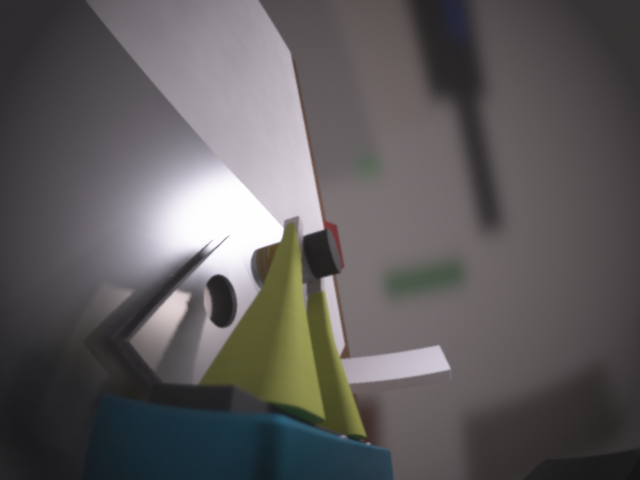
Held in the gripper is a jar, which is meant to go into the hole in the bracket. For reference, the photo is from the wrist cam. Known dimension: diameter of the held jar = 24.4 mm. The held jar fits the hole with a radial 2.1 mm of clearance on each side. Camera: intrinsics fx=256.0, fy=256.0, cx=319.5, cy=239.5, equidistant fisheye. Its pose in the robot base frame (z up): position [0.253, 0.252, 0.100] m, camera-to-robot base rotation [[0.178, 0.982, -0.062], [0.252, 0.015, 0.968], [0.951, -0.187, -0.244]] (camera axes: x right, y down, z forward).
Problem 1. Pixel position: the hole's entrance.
[221, 301]
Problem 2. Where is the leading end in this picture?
[260, 271]
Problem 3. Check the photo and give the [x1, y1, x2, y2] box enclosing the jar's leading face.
[250, 253, 269, 289]
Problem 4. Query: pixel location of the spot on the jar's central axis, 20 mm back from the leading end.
[294, 261]
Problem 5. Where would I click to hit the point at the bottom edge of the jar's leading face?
[264, 289]
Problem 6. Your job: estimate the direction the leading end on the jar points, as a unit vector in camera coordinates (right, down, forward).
[-0.94, 0.28, 0.19]
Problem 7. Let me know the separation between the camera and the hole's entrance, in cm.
13.8 cm
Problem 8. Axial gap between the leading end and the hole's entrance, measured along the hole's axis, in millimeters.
18.5 mm
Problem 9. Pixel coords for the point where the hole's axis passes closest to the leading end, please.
[251, 298]
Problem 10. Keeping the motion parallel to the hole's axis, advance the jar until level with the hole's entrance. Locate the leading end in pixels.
[232, 275]
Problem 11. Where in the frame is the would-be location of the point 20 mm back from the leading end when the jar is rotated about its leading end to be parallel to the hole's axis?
[294, 265]
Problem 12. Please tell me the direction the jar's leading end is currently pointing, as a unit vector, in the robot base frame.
[0.09, -0.05, -0.99]
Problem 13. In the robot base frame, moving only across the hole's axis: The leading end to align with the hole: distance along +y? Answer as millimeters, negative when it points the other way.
-14.5
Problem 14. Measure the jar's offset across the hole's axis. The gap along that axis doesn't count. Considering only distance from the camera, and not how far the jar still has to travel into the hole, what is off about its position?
It is too far from the camera
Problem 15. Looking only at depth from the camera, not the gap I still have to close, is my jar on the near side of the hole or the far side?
It's on the far side.
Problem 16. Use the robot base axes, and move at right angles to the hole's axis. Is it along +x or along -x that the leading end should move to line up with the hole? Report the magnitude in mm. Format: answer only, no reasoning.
12.1 mm +x
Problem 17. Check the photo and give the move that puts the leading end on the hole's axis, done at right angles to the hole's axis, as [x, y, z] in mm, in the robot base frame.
[12.1, -14.5, 0.0]
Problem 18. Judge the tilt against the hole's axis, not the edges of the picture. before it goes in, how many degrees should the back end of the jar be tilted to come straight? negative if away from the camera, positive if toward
+2°
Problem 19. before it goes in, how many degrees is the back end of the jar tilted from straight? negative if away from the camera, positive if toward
-2°
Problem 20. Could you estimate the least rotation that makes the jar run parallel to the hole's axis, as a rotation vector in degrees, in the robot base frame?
[3, 5, 0]
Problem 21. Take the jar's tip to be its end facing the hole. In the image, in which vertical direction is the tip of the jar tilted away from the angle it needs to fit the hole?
Down
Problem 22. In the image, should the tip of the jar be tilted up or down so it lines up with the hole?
up
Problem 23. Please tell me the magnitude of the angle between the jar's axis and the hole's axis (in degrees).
6
